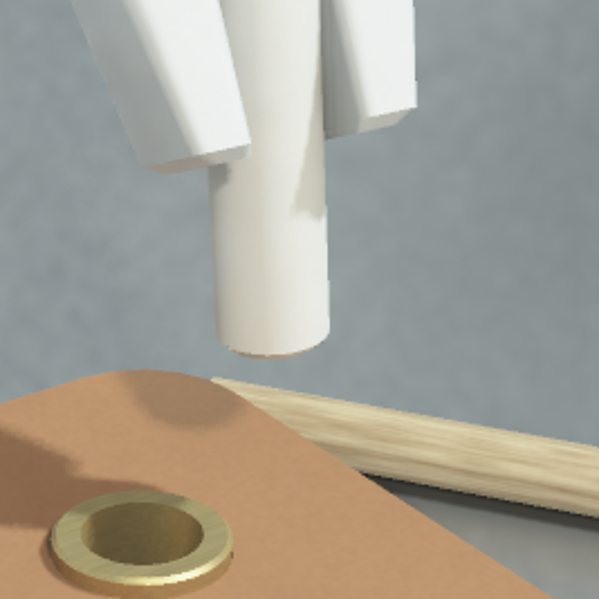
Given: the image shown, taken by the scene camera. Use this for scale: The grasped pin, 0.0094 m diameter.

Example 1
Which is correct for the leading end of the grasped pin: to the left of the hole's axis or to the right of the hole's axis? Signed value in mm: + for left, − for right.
-11
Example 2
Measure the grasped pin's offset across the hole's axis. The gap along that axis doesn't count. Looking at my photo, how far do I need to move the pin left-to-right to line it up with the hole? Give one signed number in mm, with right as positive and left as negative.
-11 mm
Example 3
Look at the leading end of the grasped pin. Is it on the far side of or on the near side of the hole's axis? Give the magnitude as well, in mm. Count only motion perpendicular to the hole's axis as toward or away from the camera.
6 mm to the far side
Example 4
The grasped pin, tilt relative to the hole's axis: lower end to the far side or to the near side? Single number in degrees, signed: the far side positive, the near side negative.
-1
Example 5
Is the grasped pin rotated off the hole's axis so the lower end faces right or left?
right
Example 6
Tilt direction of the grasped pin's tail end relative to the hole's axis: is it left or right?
left
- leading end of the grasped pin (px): (272, 338)
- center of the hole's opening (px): (141, 533)
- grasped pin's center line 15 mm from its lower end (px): (265, 170)
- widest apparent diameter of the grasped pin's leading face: 95 px
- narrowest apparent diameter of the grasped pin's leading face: 41 px
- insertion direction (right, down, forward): [0.00, 0.88, 0.47]
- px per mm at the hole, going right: 11.9
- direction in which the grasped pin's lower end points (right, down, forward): [0.07, 0.89, 0.45]
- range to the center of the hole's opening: 24.2 cm
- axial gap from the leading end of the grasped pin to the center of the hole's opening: 16 mm
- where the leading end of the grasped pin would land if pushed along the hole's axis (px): (267, 501)
